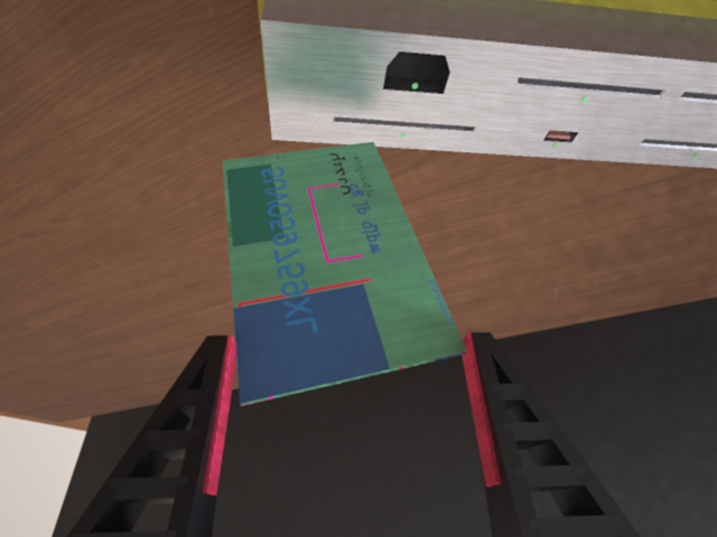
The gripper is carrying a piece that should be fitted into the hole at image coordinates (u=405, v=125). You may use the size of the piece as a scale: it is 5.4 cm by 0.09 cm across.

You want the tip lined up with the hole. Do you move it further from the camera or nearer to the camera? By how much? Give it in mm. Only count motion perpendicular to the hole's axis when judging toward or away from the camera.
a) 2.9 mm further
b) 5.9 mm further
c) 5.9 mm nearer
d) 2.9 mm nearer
a

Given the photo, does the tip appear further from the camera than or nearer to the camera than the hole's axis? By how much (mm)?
Nearer, 2.9 mm

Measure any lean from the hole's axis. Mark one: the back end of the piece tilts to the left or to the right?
right

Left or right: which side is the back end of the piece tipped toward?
Right

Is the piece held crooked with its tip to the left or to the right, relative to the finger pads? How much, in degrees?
Left, 12°

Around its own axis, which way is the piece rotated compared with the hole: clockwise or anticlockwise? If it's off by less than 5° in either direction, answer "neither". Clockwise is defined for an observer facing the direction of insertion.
neither

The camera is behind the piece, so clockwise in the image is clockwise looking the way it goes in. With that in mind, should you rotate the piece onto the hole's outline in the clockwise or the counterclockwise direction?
Rotate it in the clockwise direction.

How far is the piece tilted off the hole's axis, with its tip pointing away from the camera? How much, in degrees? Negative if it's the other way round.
2

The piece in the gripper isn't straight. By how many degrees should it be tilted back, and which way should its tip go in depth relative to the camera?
2°, tip toward the camera

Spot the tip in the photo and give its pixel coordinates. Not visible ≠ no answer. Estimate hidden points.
[300, 151]

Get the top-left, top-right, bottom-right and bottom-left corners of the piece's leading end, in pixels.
[226, 159], [369, 141], [369, 143], [227, 161]

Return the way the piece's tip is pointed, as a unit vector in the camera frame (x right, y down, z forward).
[-0.24, -0.78, 0.57]

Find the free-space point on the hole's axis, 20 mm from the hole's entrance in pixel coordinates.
[410, 160]

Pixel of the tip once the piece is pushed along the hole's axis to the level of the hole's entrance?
[302, 123]
